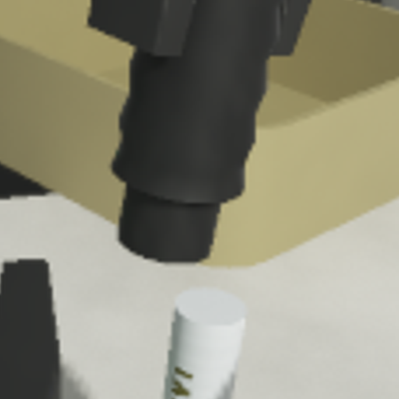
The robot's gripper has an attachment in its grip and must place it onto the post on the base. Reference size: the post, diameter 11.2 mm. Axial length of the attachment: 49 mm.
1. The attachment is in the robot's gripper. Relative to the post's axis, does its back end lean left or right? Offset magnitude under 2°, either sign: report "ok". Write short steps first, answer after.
Lower end at (163, 244)
30 mm back along its center line: (200, 64)
If it were straight, that would be at (184, 68)
The difference has a component of 14.7 px right
At about 6.78 px/mm, that's 14.7 / 6.78 = 2.2 mm
Its back end leans asin(2.2 / 30) = 4° that way, so its lower end points left
=> Right
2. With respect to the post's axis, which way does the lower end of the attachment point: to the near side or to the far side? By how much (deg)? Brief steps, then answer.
If it were straight, the attachment would be seen about 61° from end-on
It's seen about 67° from end-on
Its back end leans 67 - 61 = 6° to the far side, so its lower end points to the near side
=> Near side, 6°
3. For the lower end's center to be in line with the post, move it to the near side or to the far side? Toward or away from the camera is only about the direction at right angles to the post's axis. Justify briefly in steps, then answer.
Lower end at (163, 244), post at (210, 306)
Gap along the axis ≈ 6.3 mm
Pushed straight on, it lands at (159, 278)
Its miss has a component of 21.2 px to the far side
Scale that way ≈ 3.22 px/mm
Offset = 21.2 / 3.22 = 6.6 mm
=> Near side
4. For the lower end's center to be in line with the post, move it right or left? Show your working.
Lower end at (163, 244), post at (210, 306)
Gap along the axis ≈ 6.3 mm
Pushed straight on, it lands at (159, 278)
Its miss has a component of 54.9 px left
Scale that way ≈ 6.33 px/mm
Offset = 54.9 / 6.33 = 8.7 mm
=> Right
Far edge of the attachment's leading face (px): (166, 227)
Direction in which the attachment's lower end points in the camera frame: [-0.13, 0.91, 0.40]
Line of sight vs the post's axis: 58°
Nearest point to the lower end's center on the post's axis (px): (215, 272)
